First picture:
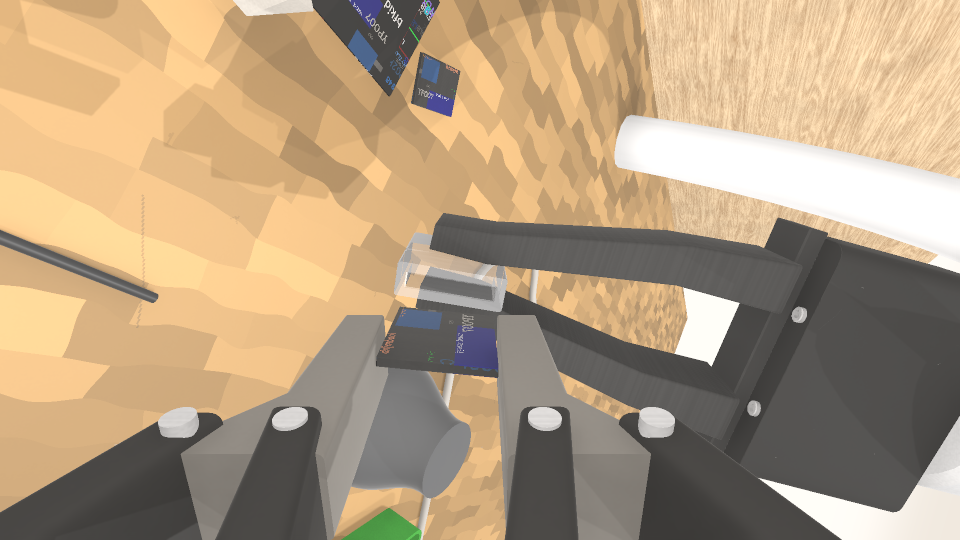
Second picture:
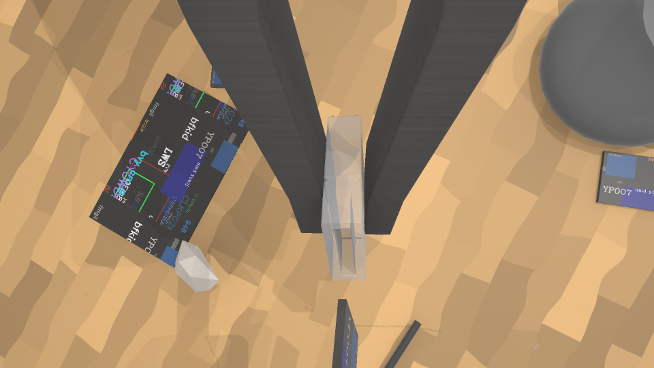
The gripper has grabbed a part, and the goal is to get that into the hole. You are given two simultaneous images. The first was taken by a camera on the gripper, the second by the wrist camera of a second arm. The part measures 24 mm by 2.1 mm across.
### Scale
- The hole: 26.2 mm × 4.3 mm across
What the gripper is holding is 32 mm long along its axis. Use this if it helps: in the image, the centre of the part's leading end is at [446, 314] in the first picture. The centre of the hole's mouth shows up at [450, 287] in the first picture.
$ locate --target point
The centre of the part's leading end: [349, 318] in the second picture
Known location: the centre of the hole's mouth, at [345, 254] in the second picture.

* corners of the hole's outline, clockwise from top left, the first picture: [407, 272], [495, 287], [492, 301], [405, 286]
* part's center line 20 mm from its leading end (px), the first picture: [441, 344]
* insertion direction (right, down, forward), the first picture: [-0.01, -0.29, 0.96]
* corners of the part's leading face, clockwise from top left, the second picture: [338, 298], [346, 298], [358, 335], [350, 335]
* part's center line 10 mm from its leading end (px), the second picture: [346, 358]
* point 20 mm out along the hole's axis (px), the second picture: [343, 323]
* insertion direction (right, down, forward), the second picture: [0.04, -0.78, 0.62]
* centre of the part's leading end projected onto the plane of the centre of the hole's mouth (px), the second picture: [349, 254]
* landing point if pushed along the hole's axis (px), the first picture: [449, 291]

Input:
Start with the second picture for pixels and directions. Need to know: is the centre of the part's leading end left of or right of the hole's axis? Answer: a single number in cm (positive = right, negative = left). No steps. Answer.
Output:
0.13

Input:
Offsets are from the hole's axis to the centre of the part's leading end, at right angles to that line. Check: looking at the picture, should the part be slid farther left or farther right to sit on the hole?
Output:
Farther left

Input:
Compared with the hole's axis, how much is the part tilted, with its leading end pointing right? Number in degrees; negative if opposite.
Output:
3

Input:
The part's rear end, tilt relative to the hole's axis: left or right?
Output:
left

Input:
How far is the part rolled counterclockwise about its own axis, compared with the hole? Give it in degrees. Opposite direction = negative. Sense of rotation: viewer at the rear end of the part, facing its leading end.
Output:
4

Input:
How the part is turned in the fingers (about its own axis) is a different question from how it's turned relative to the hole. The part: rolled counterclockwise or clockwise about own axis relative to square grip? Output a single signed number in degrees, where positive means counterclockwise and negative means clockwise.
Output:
-6
